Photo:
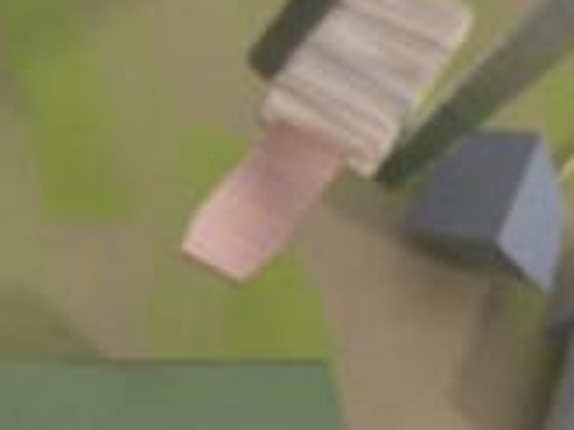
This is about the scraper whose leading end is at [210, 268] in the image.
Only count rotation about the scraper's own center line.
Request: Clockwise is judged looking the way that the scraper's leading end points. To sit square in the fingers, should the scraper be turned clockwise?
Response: No
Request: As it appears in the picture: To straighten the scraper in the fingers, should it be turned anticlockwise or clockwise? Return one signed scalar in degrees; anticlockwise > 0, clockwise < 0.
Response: -19
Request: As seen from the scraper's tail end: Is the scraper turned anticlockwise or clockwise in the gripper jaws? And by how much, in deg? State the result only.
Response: 19° clockwise
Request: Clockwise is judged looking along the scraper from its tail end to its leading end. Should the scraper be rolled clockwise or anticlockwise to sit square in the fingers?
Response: Anticlockwise
